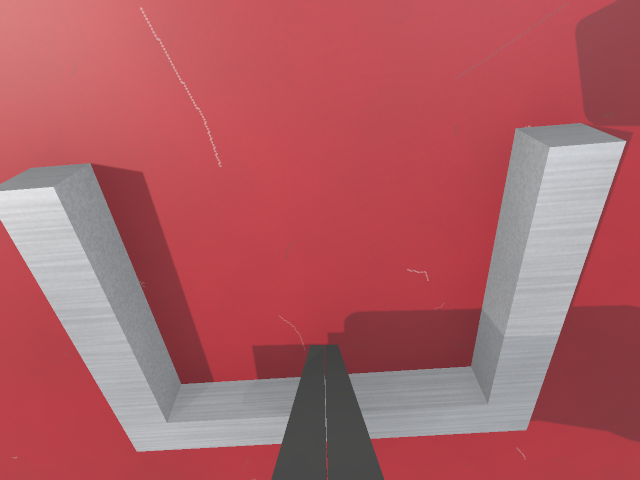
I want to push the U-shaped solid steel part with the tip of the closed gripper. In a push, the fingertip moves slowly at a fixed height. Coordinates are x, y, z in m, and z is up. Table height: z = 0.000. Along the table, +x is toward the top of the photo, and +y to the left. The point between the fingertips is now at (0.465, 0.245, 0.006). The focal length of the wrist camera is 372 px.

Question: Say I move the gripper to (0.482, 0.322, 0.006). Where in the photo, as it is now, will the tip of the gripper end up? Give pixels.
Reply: (58, 313)

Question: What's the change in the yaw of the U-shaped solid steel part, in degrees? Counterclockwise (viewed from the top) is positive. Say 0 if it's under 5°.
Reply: 0

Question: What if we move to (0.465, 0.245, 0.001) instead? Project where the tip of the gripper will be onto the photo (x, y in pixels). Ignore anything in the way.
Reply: (323, 341)
